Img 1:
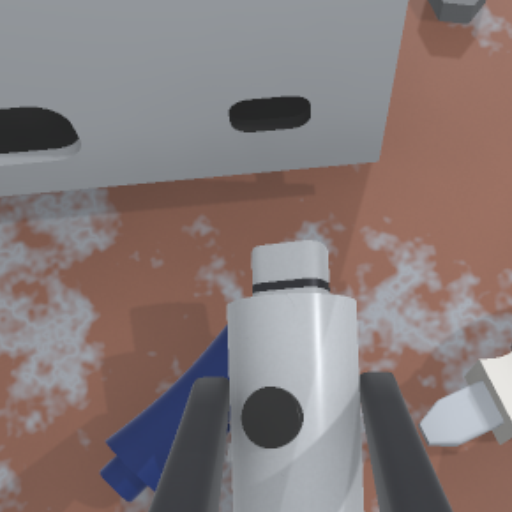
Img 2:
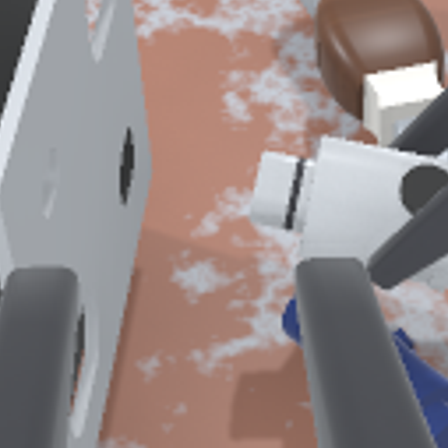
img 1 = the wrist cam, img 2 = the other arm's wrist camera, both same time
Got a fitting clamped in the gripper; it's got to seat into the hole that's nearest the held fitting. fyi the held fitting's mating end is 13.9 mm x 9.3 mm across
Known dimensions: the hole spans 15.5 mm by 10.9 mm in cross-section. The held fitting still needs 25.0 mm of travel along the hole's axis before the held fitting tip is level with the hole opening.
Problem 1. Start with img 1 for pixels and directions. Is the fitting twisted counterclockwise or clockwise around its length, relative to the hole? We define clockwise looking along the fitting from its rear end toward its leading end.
Counterclockwise
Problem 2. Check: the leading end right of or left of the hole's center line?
Right
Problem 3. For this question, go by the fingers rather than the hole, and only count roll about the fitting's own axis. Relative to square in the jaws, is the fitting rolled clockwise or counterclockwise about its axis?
Counterclockwise
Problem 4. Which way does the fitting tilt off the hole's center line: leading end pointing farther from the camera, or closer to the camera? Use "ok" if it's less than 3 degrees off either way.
Closer
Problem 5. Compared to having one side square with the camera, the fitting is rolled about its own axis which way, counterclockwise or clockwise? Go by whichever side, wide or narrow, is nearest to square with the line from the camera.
Counterclockwise
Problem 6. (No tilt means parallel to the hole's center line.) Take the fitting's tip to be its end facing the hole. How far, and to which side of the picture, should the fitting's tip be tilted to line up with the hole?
3.9° to the left
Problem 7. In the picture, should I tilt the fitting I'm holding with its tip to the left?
Yes
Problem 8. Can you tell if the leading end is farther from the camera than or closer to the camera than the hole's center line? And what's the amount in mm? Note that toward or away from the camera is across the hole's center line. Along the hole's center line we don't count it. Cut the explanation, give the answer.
5.1 mm farther
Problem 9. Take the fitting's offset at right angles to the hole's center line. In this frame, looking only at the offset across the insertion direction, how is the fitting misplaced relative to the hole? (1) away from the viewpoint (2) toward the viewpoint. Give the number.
1
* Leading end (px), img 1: [289, 248]
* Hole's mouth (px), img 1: [270, 114]
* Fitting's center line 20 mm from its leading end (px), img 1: [293, 353]
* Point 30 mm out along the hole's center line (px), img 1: [285, 263]
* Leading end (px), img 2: [255, 186]
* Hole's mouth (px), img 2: [126, 166]
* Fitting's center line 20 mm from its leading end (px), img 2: [356, 206]
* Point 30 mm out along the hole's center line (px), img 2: [280, 171]
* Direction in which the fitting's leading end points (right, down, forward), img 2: [-0.98, -0.20, 0.04]
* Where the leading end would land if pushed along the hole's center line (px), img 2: [130, 181]
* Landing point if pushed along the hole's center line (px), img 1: [277, 128]
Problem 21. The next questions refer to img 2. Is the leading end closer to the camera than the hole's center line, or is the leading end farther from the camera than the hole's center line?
Farther
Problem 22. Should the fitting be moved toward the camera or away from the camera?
toward the camera
